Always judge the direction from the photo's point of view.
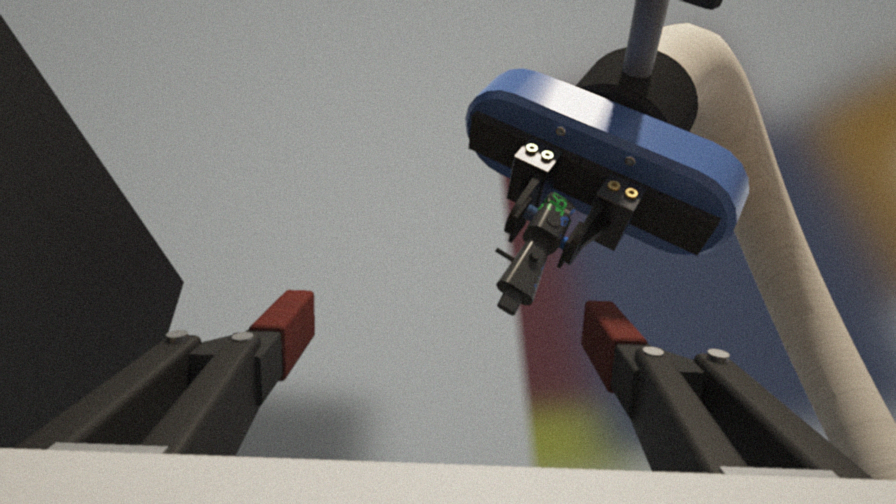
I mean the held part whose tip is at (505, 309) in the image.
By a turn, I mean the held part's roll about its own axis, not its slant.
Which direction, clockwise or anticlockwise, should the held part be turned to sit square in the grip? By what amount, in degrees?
14.8° anticlockwise
